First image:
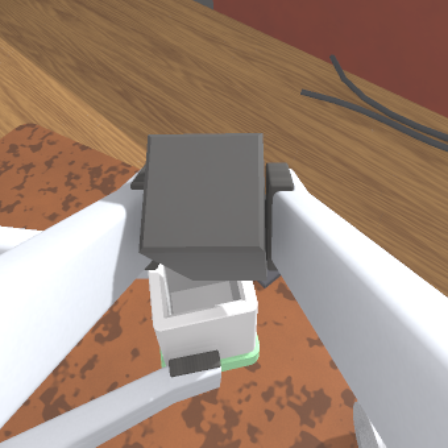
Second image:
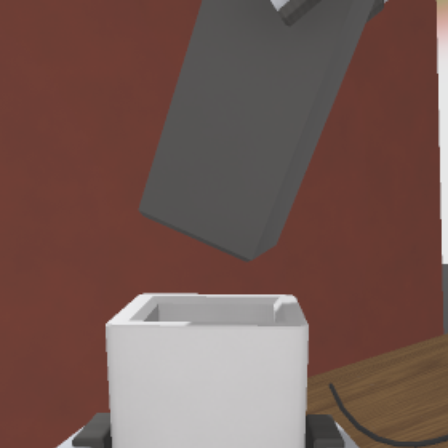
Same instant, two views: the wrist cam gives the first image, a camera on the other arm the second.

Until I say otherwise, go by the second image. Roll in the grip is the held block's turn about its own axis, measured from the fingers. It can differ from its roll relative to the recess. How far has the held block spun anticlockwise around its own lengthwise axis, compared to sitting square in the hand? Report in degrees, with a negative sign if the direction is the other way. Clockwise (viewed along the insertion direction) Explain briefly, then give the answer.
Across its tip, its midline runs from (163, 212) to (259, 254)
Square in the fingers, that would run from (164, 211) to (259, 254)
So it's rolled about 1° anticlockwise
Final answer: 1
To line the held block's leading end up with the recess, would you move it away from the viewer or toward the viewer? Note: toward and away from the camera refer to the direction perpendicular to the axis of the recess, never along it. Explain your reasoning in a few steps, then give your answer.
The second image: tip at (211, 233), recess at (212, 307)
The first image: tip at (230, 243), recess at (199, 271)
Let g be the gap along the axis, d the offset away from the second image's camera, and s the offset to the right in the second image
s ≈ -0.1 mm
In the second image it looks 14.3 mm out along the axis: 0.98 g + 0.18 d = 14.3
In the first image it looks 10.7 mm across the axis (right is positive): 1.0 d + 0.1 s = 10.7
Solving: g = 12.6 mm, d = 10.7 mm
Final answer: Toward
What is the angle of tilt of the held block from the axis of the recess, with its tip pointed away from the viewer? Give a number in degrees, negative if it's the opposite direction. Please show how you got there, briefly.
If it were straight, the held block would be seen about 87° from end-on
It's seen about 78° from end-on
Its back end leans 87 - 78 = 9° toward the viewer, so its tip points away from the viewer
Final answer: 9
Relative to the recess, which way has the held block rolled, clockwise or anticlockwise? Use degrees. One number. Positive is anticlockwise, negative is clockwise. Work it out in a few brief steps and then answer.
Across its tip, its midline runs from (163, 212) to (259, 254)
Matched to the recess, that would run from (160, 213) to (260, 252)
So it's rolled about 13° clockwise
Final answer: -13
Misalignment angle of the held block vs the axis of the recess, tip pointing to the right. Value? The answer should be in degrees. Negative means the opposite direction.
-20
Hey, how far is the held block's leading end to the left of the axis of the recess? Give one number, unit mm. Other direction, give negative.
0.1
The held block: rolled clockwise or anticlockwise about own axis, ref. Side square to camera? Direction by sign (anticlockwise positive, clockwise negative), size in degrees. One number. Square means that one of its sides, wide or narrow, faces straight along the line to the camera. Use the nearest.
-14
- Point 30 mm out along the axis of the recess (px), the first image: (192, 221)
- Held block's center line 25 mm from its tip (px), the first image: (223, 229)
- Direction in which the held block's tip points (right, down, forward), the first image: [0.04, 0.38, 0.92]
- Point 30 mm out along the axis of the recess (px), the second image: (211, 130)
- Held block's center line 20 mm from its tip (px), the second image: (248, 129)
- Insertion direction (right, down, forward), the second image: [-0.01, 0.96, 0.27]
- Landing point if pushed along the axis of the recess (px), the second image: (211, 298)
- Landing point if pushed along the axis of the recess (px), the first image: (231, 262)
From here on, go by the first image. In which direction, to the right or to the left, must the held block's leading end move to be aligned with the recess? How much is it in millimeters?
10.5 mm left
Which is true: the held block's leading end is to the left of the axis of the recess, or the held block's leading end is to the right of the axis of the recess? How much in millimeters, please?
10.5 mm right
